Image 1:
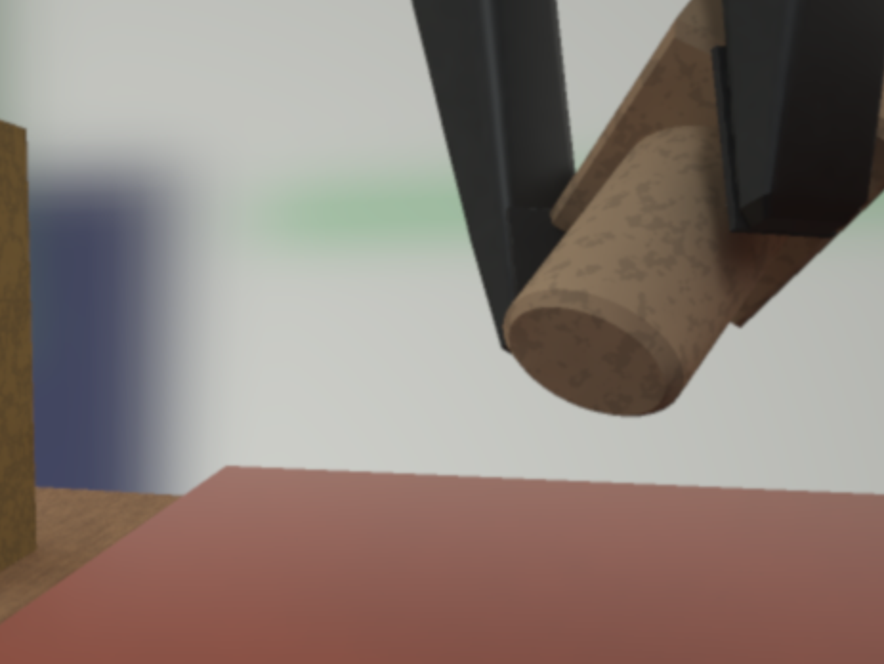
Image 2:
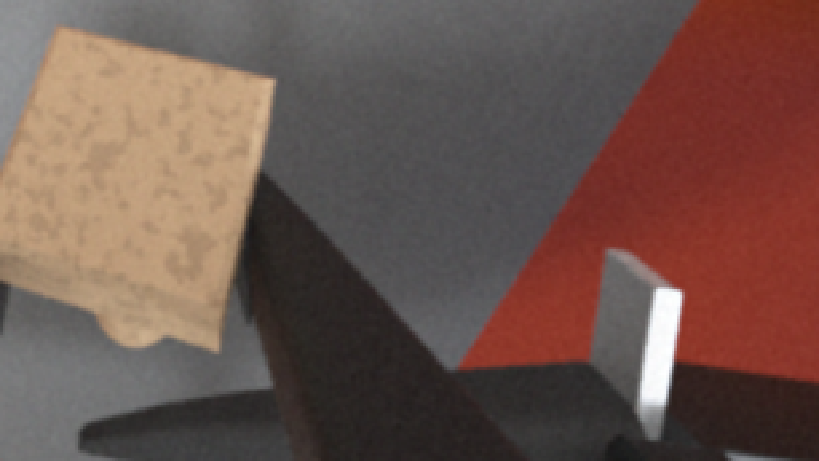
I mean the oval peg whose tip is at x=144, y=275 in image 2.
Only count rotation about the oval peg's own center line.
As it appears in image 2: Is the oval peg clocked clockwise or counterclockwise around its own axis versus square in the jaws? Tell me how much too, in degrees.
19° clockwise

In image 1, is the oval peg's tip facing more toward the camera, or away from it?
Toward

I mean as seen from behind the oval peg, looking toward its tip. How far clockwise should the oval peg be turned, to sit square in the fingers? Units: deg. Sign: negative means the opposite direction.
-19

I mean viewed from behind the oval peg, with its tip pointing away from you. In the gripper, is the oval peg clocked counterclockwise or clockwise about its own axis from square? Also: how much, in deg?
19° clockwise
